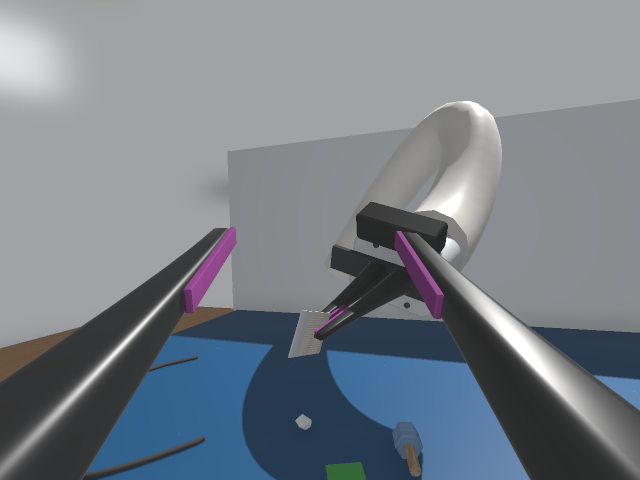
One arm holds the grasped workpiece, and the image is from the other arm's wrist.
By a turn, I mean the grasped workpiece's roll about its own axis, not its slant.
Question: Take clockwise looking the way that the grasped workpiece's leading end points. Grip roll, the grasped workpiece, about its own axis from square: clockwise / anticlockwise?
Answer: Clockwise

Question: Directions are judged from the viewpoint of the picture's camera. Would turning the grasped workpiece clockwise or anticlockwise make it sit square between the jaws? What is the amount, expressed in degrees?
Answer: Clockwise, 4.7°

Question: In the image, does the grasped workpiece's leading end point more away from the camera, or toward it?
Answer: Toward
